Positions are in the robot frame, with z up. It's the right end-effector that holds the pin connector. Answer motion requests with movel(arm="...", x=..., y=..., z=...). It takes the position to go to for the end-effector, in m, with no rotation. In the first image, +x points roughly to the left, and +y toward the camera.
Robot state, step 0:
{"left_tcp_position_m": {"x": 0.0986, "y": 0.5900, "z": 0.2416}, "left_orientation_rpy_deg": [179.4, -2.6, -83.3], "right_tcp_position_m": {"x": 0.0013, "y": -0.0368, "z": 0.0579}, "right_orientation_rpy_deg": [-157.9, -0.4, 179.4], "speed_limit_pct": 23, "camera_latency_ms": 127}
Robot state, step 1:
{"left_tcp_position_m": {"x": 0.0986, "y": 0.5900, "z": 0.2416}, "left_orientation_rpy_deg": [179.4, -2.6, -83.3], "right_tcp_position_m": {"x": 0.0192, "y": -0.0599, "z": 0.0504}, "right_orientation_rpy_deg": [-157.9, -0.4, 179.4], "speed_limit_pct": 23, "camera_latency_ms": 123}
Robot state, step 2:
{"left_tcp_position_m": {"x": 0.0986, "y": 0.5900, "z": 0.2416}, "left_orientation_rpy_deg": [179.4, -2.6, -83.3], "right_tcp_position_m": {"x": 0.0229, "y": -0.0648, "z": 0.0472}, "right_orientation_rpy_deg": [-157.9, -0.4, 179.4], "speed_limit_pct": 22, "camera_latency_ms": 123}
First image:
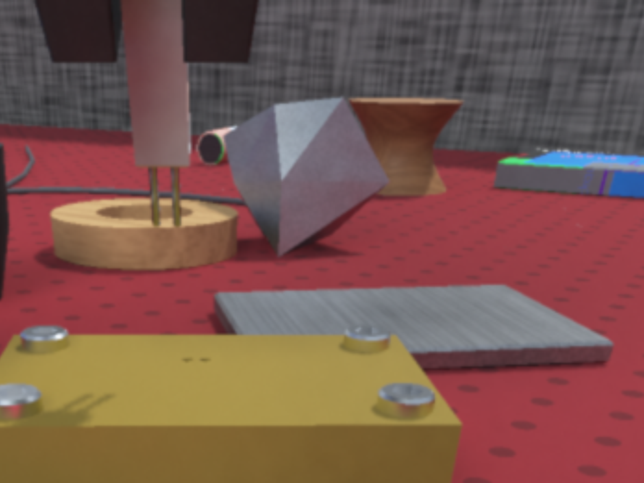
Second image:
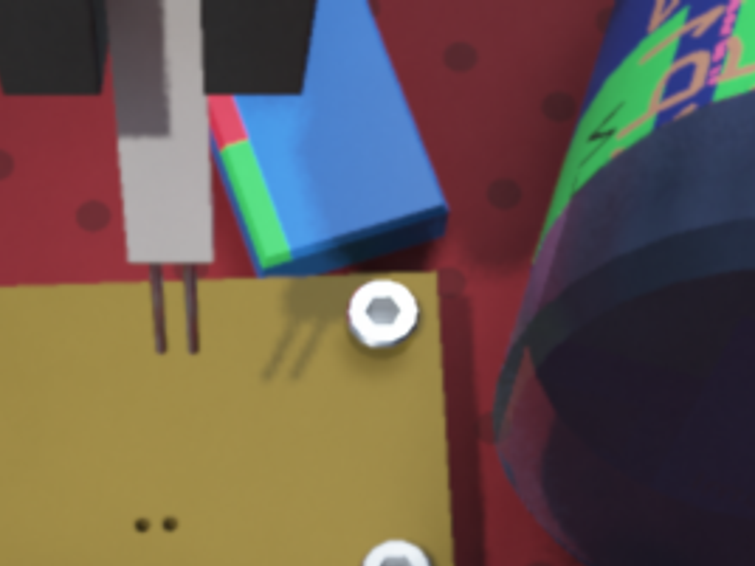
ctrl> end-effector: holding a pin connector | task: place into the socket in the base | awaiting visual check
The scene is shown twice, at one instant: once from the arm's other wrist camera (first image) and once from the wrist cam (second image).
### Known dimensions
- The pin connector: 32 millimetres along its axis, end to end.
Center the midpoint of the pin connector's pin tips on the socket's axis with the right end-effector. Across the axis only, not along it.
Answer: movel(arm="right", x=0.0196, y=-0.0694, z=0.0472)
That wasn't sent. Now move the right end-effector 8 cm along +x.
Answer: movel(arm="right", x=0.1029, y=-0.0648, z=0.0472)
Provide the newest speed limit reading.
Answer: 22%
